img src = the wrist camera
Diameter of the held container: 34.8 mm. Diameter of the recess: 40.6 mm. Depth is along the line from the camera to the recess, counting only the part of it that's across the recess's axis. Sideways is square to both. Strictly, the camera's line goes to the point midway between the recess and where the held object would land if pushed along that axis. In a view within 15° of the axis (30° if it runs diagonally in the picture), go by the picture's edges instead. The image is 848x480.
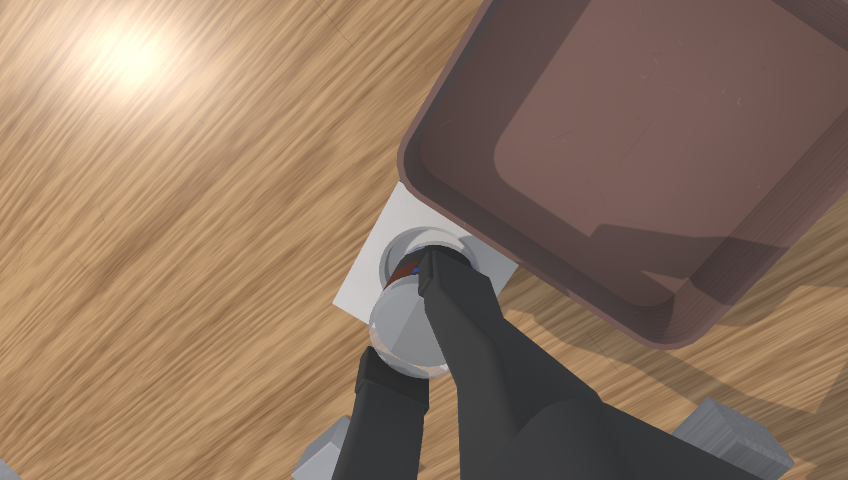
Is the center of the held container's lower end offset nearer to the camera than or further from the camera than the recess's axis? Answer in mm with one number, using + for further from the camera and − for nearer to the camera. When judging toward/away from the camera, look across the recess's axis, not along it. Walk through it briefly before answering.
Leading end at [438, 279], recess at [428, 275]
Gap along the axis ≈ 12.3 mm
Pushed straight in, it lands at [442, 268]
Its miss has a component of 11.7 px nearer to the camera
Scale that way ≈ 2.13 px/mm
Offset = 11.7 / 2.13 = 5.5 mm
=> -5.5
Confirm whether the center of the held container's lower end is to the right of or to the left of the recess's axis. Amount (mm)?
4.3 mm right
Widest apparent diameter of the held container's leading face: 76 px
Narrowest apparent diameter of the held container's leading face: 69 px
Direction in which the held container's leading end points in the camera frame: [0.16, -0.32, 0.94]
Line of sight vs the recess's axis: 24 degrees
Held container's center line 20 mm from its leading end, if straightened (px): [430, 300]
